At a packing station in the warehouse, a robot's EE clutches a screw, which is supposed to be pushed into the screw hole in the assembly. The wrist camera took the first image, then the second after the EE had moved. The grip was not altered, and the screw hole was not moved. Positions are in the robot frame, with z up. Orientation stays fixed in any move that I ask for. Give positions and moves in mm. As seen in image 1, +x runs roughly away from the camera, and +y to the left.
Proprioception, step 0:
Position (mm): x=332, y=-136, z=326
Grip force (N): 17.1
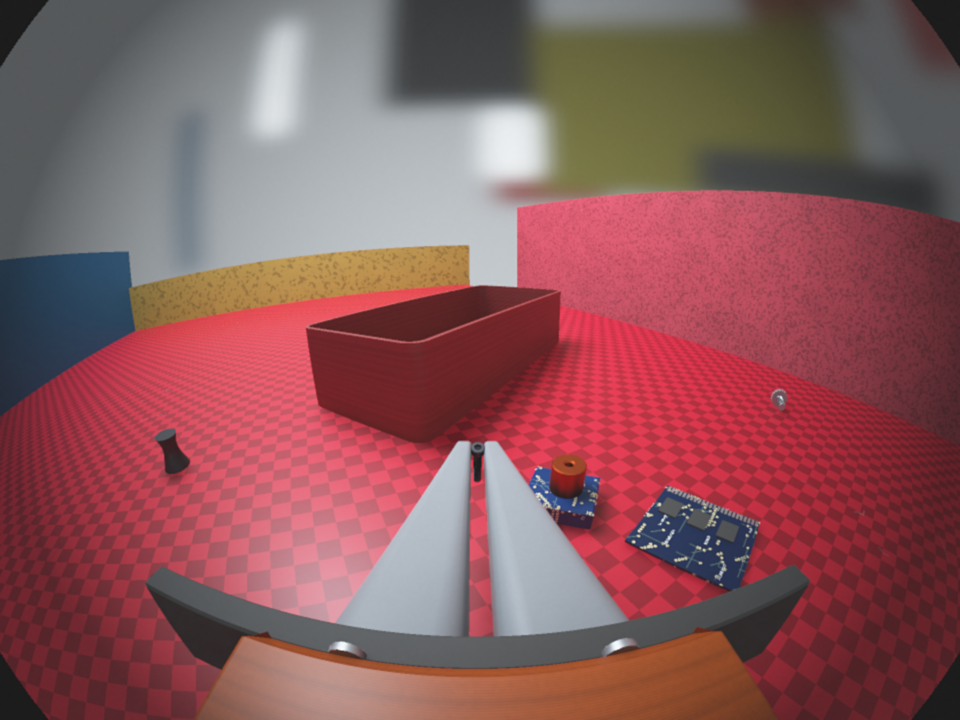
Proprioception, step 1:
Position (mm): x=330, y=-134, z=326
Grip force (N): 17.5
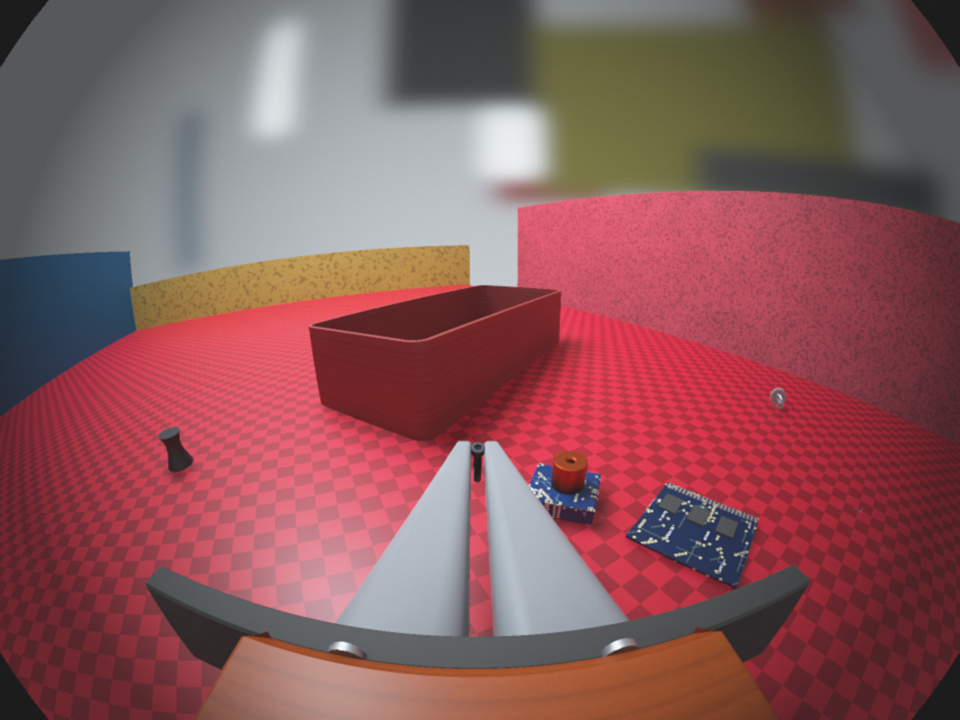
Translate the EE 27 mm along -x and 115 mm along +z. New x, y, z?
x=303, y=-134, z=441

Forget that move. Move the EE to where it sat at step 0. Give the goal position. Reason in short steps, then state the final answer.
Now at x=330, y=-134, z=326
Move by x=2, y=-2, z=0
x: 330 + 2 = 332
y: -134 - 2 = -136
z: 326 + 0 = 326
Final answer: x=332, y=-136, z=326

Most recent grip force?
17.5 N
